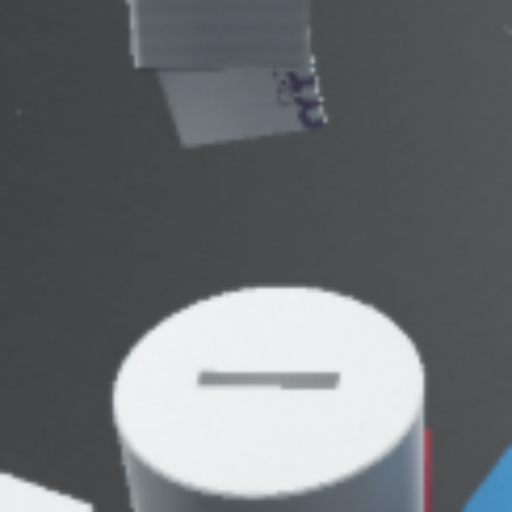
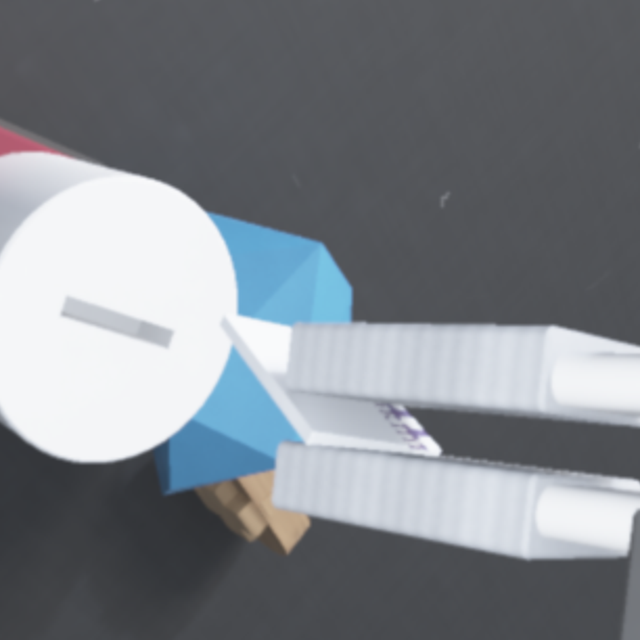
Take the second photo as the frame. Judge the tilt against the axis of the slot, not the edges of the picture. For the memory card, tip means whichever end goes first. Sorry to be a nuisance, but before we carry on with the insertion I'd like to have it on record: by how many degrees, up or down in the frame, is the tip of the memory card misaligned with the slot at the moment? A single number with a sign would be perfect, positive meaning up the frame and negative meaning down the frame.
+19.2°
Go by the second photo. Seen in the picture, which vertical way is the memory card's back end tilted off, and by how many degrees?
Down, 19.2°
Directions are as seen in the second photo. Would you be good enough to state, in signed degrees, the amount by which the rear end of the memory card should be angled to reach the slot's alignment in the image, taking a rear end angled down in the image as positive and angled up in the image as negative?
-19.2°
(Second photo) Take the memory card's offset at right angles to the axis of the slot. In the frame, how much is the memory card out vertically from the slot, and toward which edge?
10.1 mm, toward the top edge
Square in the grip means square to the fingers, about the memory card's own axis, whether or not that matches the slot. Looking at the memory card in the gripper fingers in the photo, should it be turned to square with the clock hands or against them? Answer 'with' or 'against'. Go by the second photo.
against
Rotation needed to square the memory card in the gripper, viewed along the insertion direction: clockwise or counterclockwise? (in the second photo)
Counterclockwise
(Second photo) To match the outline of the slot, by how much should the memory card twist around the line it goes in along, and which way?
Clockwise, 7.3°.
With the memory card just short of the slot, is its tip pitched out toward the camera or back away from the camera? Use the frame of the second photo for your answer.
Back away from the camera
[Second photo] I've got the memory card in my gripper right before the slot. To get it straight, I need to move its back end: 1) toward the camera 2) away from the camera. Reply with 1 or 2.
2
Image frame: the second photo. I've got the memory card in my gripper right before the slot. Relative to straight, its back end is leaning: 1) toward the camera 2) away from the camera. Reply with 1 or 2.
1
